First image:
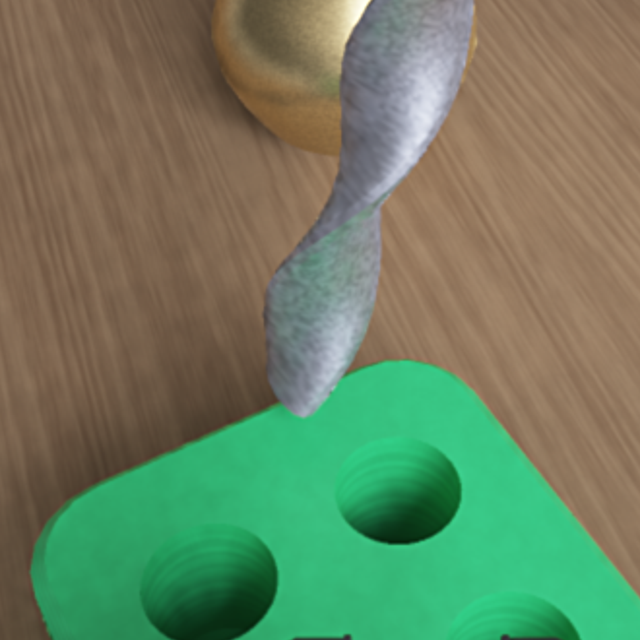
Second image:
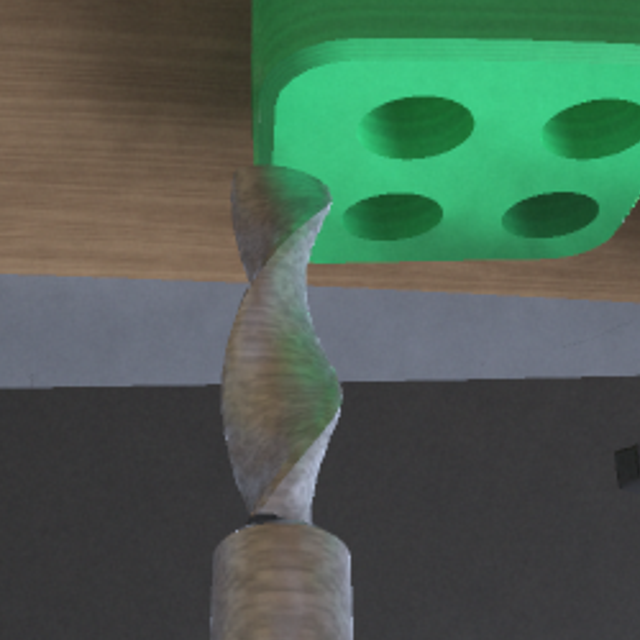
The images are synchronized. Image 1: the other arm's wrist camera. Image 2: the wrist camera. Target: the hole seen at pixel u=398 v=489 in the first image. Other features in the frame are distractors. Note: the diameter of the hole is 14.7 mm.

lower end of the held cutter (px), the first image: (291, 382)
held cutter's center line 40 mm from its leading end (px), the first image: (395, 85)
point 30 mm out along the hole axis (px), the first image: (406, 314)
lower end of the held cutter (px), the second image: (281, 184)
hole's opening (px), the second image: (415, 129)
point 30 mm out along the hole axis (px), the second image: (441, 356)
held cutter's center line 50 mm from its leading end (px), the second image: (281, 525)
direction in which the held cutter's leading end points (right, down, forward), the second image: [0.00, -0.74, 0.67]
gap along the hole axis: 4.7 mm
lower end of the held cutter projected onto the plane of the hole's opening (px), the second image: (279, 152)
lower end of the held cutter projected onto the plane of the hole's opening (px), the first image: (292, 406)
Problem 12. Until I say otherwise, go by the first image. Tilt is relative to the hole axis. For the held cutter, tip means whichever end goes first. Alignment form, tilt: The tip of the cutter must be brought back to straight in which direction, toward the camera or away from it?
The tip must be brought back 14° away from the camera.
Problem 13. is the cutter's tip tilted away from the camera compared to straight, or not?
no
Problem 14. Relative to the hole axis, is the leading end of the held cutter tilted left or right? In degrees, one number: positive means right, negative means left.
-17
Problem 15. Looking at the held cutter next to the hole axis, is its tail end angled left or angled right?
right
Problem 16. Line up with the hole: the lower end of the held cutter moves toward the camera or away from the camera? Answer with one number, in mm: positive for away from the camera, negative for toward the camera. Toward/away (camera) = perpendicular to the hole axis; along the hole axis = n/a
-12.2
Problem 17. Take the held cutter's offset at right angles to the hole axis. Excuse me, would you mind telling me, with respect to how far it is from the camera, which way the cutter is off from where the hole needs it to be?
Too far from the camera
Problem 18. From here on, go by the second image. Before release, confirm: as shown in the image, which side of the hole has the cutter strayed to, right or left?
Left
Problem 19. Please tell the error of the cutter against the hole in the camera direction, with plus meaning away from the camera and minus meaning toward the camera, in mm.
+2.8 mm
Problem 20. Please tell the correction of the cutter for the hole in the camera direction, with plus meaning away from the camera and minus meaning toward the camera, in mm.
-2.8 mm
